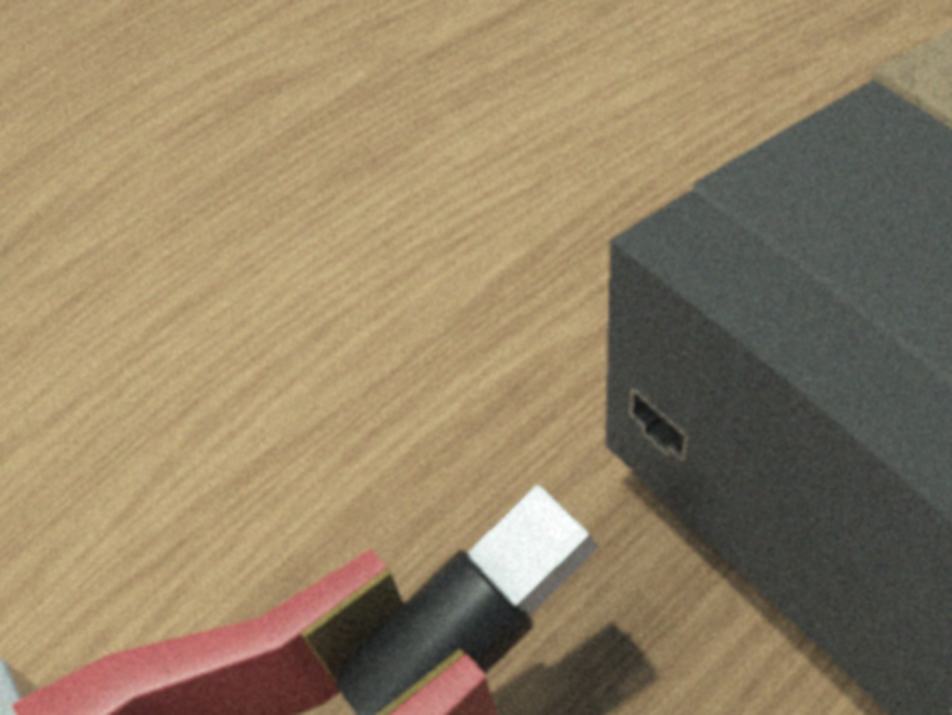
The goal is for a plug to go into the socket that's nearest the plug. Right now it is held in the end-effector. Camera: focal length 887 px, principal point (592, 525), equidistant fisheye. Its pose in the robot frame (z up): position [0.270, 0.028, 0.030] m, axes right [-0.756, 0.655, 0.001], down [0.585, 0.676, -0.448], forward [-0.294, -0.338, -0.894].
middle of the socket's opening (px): (657, 424)
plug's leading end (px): (568, 516)
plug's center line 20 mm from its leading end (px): (475, 608)
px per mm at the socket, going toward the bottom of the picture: 5.9
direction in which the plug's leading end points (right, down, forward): [0.71, -0.70, 0.06]
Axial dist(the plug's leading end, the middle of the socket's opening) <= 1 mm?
no
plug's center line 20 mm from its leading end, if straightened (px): (467, 598)
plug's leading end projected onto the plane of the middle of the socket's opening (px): (681, 426)
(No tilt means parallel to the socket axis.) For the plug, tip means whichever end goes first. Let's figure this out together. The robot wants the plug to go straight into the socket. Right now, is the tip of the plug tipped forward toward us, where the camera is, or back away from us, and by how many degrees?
Forward toward us, 13.9 degrees.
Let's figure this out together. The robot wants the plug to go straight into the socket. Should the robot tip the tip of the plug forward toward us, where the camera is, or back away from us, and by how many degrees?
Back away from us, 13.9 degrees.
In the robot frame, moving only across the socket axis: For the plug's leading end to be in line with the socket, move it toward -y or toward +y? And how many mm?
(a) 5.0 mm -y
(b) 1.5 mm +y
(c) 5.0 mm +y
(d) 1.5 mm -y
a
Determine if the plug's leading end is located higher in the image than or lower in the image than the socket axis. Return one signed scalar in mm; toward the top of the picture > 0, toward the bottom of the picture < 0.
-2.6
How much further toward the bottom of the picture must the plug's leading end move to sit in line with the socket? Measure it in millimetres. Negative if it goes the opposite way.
-2.6
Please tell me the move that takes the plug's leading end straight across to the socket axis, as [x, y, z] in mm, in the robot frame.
[0.1, -5.0, -5.3]
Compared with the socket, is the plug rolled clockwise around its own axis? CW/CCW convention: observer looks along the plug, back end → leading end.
no
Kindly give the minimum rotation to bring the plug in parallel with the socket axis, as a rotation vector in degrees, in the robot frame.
[0, -15, 0]
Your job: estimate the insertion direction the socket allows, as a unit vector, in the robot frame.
[-1.00, -0.03, 0.00]
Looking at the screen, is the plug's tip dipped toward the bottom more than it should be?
No
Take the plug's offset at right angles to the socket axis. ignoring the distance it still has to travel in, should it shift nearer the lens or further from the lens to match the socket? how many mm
further from the lens, 6.8 mm
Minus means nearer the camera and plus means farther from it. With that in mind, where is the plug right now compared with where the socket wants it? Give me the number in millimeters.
-6.8 mm
